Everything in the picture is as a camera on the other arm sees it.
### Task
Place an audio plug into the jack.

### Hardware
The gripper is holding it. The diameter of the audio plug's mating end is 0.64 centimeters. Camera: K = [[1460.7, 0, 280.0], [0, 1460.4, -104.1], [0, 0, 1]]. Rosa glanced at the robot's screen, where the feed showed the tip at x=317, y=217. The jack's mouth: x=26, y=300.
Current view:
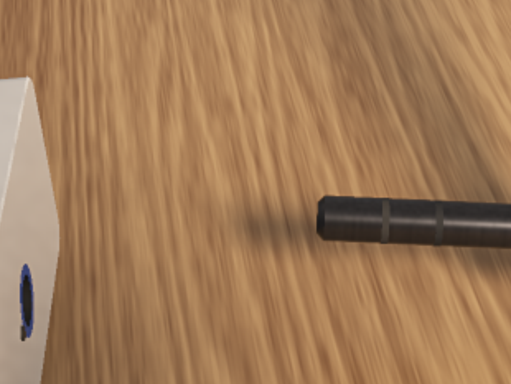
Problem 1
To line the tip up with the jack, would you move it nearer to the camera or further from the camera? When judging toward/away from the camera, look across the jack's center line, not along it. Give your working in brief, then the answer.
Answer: Tip at x=317, y=217, jack at x=26, y=300
Gap along the axis ≈ 40.6 mm
Pushed straight in, it lands at x=31, y=243
Its miss has a component of 7.1 px further from the camera
Scale that way ≈ 1.33 px/mm
Offset = 7.1 / 1.33 = 5.3 mm
Answer: nearer
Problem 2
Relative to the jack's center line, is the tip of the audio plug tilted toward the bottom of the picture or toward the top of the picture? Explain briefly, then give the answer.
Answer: Tip at x=317, y=217
20 mm back along its center line: x=458, y=223
If it were straight, that would be at x=457, y=204
The difference has a component of 19.0 px toward the bottom of the picture
At about 7.24 px/mm, that's 19.0 / 7.24 = 2.6 mm
Its back end leans asin(2.6 / 20) = 7° that way, so its tip points toward the top of the picture
Answer: up
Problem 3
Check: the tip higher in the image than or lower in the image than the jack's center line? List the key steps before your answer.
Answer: Tip at x=317, y=217, jack at x=26, y=300
Gap along the axis ≈ 40.6 mm
Pushed straight in, it lands at x=31, y=243
Its miss has a component of 56.1 px toward the top of the picture
Scale that way ≈ 7.4 px/mm
Offset = 56.1 / 7.4 = 7.6 mm
Answer: higher
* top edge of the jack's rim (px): x=25, y=274
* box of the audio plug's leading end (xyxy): [316, 201, 317, 233]
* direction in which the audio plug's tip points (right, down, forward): [-1.00, -0.04, 0.00]
